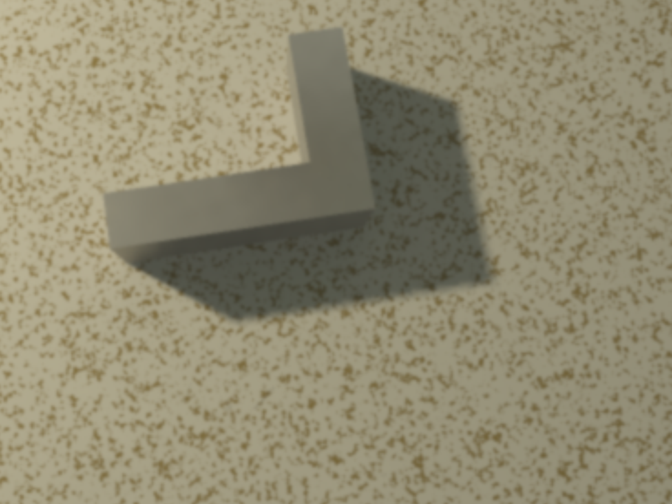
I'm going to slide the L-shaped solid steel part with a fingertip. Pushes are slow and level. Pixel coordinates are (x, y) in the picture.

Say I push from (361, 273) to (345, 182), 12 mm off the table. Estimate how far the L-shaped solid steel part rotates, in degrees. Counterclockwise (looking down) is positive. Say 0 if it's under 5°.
21
